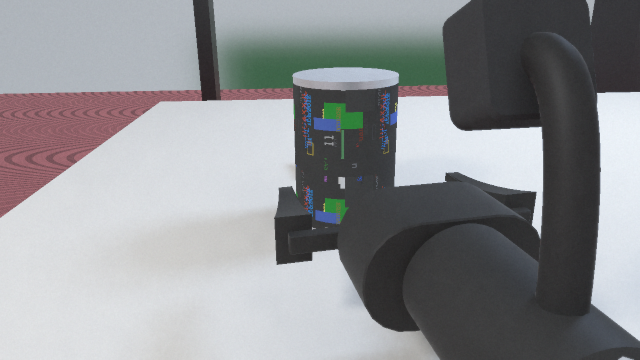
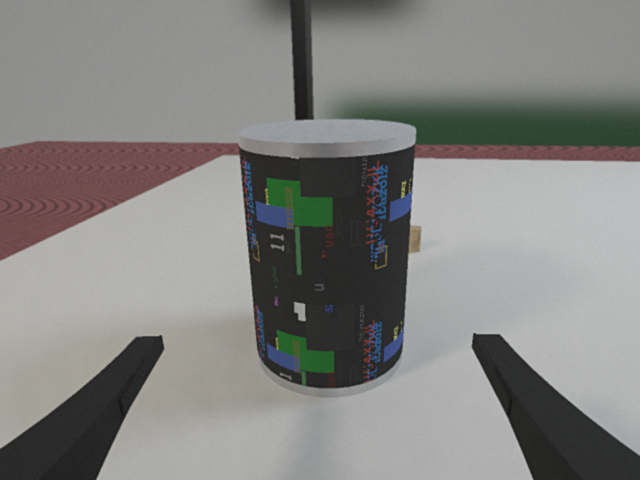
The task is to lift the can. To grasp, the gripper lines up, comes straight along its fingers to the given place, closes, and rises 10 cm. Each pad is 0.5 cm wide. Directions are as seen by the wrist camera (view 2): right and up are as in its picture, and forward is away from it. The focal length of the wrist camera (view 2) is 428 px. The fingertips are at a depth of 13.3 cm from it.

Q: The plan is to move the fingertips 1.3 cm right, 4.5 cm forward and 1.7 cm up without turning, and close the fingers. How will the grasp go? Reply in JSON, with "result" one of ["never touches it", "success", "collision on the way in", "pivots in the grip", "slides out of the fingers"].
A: {"result": "slides out of the fingers"}

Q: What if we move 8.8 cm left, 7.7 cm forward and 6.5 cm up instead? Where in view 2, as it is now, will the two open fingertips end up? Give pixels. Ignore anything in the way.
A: [41, 173] and [234, 170]

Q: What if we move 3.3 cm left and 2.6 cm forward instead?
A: [100, 325] and [357, 323]

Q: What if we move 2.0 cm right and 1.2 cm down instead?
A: [227, 381] and [537, 380]

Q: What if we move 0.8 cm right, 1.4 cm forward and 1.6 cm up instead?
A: [200, 286] and [480, 283]

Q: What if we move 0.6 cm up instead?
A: [163, 321] and [472, 319]

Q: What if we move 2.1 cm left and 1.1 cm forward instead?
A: [115, 335] and [398, 333]

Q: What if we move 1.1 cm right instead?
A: [198, 341] and [507, 339]

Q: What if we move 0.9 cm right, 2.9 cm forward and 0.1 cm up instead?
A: [214, 321] and [468, 319]
